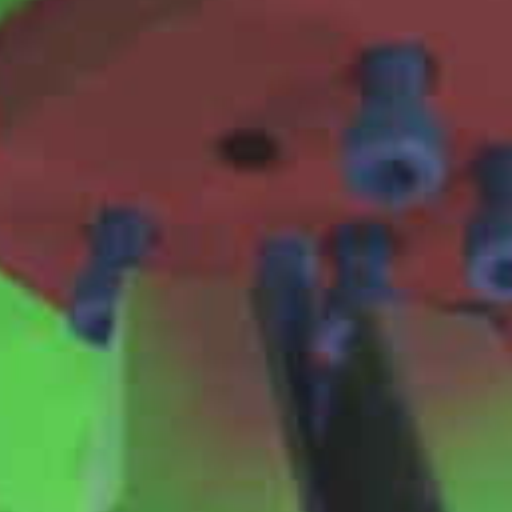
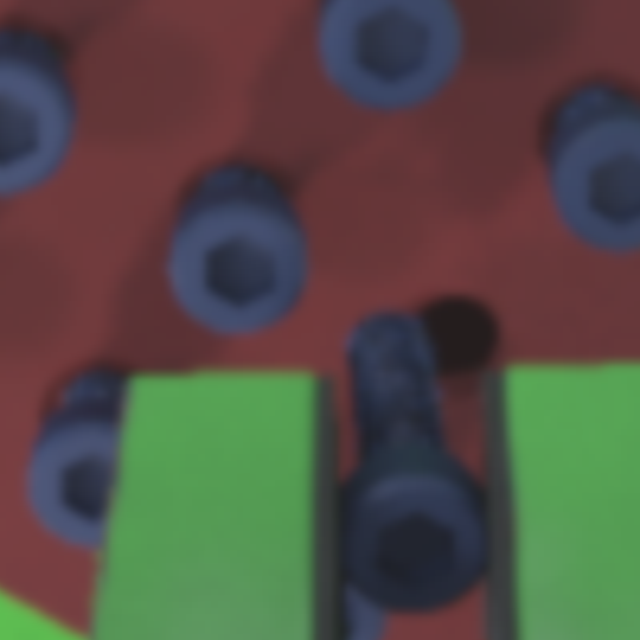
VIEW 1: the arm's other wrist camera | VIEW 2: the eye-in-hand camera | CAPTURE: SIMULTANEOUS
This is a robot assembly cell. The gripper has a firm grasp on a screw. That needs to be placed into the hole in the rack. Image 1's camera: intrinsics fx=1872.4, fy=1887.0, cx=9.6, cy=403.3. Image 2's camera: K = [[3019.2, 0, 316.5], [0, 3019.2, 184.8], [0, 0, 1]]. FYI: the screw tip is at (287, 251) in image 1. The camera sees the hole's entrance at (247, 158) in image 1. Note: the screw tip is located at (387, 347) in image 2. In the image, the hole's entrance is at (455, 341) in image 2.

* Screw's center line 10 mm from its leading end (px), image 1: (284, 345)
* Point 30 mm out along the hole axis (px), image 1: (230, 455)
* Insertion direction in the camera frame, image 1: [0.11, -0.83, 0.55]
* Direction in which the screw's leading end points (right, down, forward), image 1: [0.11, -0.81, 0.58]
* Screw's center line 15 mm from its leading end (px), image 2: (402, 457)
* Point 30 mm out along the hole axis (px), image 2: (499, 548)
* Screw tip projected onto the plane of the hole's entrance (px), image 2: (381, 305)
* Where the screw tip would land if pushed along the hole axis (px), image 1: (289, 185)
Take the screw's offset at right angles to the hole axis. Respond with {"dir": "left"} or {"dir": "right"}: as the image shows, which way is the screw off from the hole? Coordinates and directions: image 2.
{"dir": "left"}
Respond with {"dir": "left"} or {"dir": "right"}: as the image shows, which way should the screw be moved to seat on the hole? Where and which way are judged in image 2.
{"dir": "right"}
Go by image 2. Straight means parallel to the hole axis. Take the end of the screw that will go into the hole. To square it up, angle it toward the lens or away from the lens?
Away from the lens
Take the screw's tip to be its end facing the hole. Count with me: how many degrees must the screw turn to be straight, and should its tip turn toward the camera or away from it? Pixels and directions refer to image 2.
2 degrees, away from the camera.
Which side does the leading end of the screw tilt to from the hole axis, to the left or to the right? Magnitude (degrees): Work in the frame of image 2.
0°
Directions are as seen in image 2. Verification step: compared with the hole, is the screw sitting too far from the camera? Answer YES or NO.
NO
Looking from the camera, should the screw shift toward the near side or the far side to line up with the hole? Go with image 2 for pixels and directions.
Far side
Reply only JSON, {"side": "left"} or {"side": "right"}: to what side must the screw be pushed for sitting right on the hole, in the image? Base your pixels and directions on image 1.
{"side": "left"}
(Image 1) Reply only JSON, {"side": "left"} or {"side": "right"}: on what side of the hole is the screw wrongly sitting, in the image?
{"side": "right"}
